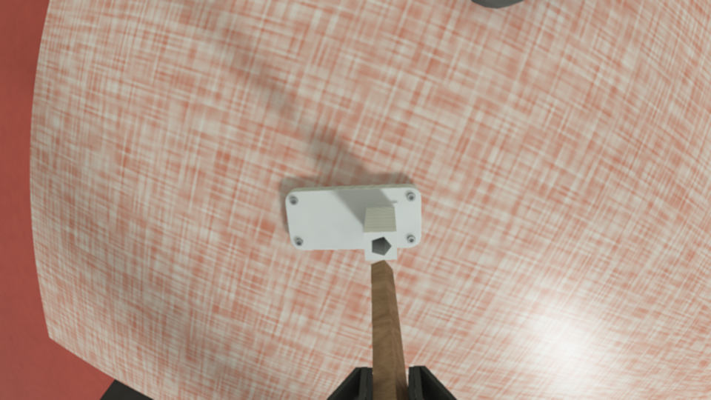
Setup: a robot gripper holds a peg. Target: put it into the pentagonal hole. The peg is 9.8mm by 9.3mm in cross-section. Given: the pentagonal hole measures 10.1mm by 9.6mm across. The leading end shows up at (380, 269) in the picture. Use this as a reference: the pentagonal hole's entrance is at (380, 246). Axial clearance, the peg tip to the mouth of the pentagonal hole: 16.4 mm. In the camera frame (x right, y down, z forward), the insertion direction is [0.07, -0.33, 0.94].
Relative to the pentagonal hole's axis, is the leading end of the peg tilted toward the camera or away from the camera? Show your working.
Leading end at (380, 269)
50 mm back along its center line: (385, 343)
If it were straight, that would be at (379, 347)
The difference has a component of 4.1 px toward the camera
At about 2.3 px/mm, that's 4.1 / 2.3 = 1.8 mm
Its back end leans asin(1.8 / 50) = 2° that way, so its leading end points away from the camera
So: away

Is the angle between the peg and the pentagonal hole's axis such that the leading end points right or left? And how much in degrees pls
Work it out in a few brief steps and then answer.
Leading end at (380, 269)
50 mm back along its center line: (385, 343)
If it were straight, that would be at (379, 347)
The difference has a component of 6.6 px right
At about 3.18 px/mm, that's 6.6 / 3.18 = 2.1 mm
Its back end leans asin(2.1 / 50) = 2° that way, so its leading end points left
So: left, 2°

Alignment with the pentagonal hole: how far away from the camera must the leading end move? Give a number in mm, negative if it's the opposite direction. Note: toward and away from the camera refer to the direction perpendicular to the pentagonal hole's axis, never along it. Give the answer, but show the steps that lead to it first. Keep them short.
Leading end at (380, 269), pentagonal hole at (380, 246)
Gap along the axis ≈ 16.4 mm
Pushed straight in, it lands at (381, 252)
Its miss has a component of 5.7 px away from the camera
Scale that way ≈ 1.89 px/mm
Offset = 5.7 / 1.89 = 3.0 mm
So: -3.0

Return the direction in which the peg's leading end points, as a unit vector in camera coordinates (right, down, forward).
[0.03, -0.30, 0.95]
